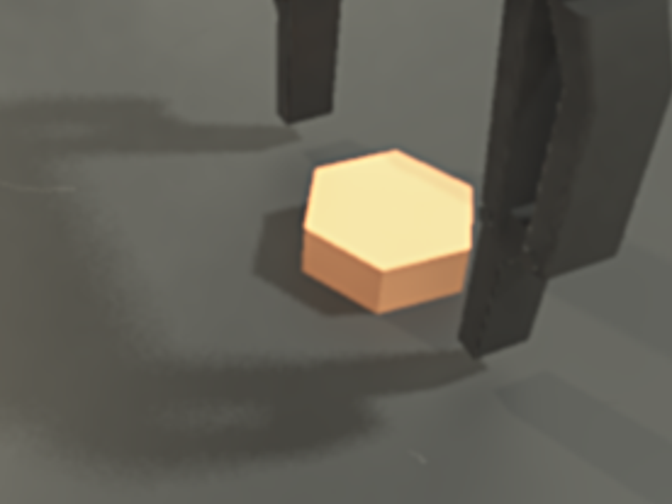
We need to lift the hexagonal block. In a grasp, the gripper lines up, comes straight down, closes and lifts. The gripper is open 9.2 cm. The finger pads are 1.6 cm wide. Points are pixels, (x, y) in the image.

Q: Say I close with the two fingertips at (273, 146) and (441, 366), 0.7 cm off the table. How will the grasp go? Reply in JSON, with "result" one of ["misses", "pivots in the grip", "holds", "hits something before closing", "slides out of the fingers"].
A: {"result": "holds"}
